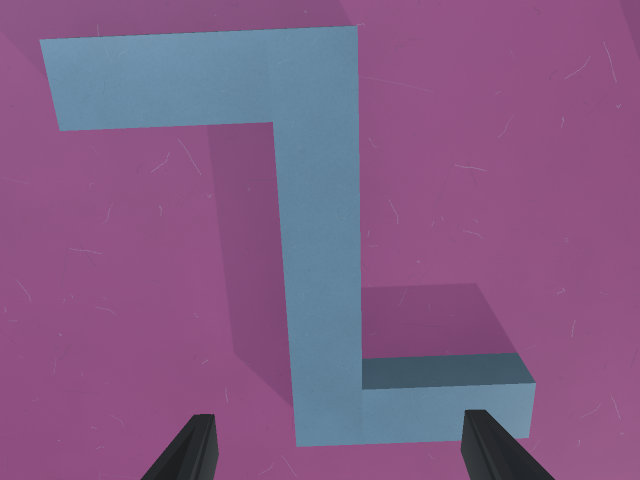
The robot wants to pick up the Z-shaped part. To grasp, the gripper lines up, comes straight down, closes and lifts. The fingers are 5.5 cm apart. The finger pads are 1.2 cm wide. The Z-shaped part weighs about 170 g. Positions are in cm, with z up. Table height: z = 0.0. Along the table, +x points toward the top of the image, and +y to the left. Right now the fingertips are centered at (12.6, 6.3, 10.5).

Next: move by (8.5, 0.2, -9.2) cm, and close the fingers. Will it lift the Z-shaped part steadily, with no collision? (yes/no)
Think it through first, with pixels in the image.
Open fingertips: (241, 22) and (411, 19)
Their height above the table: 1.3 cm
Way in: a finger hits the Z-shaped part at (237, 41).
Answer: no
